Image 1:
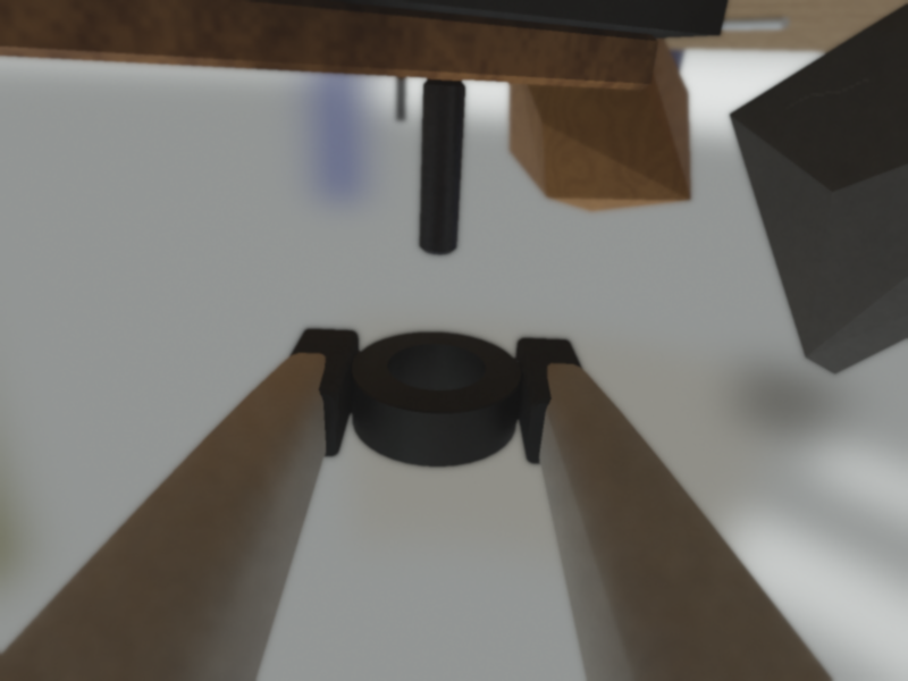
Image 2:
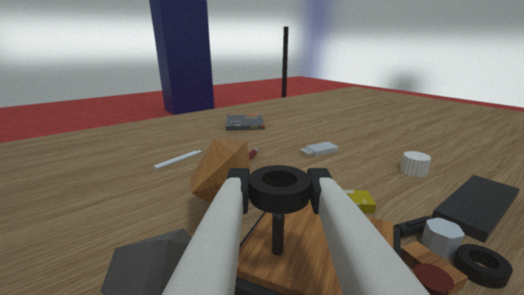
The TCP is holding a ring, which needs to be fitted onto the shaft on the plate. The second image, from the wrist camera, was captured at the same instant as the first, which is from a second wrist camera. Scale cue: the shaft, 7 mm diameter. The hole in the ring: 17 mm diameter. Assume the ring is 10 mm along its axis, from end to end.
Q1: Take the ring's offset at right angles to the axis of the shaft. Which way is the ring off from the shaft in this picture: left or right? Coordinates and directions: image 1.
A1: right
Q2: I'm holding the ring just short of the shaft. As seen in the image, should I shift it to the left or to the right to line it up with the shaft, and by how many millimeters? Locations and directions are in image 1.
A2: To the left, 1 mm
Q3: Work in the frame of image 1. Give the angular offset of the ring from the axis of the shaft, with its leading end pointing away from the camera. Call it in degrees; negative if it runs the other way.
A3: 0
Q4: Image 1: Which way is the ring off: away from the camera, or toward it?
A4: toward
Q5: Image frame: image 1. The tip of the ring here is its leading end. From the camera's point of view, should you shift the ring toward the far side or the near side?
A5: The far side
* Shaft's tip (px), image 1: [437, 251]
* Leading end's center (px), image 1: [436, 365]
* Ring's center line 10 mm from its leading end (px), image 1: [434, 414]
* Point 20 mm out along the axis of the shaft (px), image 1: [433, 352]
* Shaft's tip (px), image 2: [278, 213]
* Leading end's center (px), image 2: [279, 196]
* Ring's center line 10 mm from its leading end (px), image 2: [279, 178]
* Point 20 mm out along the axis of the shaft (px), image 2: [279, 181]
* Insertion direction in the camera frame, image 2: [0.00, 0.92, 0.39]
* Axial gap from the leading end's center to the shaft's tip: 17 mm
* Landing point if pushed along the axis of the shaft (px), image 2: [278, 225]
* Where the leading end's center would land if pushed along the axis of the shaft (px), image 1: [441, 269]
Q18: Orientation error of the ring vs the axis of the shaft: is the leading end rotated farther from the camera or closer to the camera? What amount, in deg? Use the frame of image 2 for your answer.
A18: 0 deg
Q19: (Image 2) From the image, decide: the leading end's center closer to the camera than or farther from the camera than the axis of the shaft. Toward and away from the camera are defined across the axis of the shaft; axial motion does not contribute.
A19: Closer
